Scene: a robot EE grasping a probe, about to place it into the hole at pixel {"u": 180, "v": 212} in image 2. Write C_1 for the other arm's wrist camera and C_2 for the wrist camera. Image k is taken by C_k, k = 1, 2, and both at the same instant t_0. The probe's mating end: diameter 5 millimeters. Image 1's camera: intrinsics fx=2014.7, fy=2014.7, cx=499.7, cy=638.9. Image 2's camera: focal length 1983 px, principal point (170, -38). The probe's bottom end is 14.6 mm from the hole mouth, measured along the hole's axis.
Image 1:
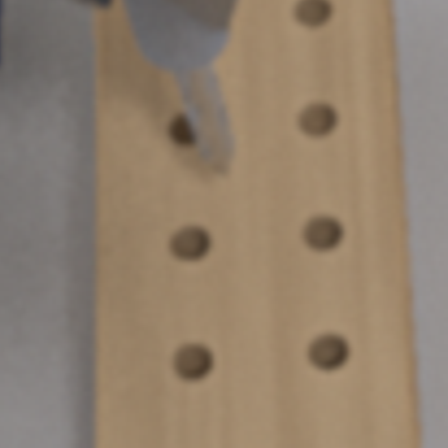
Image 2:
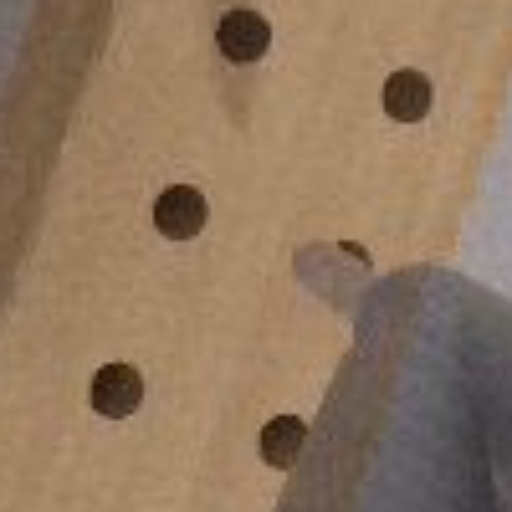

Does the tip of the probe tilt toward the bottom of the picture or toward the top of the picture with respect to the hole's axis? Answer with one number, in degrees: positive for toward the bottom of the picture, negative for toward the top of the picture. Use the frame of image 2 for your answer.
-0.6

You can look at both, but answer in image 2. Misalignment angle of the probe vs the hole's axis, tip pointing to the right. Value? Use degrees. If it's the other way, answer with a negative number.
0.5

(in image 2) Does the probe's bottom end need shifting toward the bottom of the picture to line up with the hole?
No
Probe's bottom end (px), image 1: (226, 176)
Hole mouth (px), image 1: (190, 243)
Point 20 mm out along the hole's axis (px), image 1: (165, 166)
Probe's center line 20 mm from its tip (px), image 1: (201, 92)
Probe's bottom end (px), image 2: (294, 251)
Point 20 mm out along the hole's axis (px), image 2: (237, 250)
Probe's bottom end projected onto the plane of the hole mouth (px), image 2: (249, 224)
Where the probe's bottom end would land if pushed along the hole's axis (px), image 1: (241, 232)
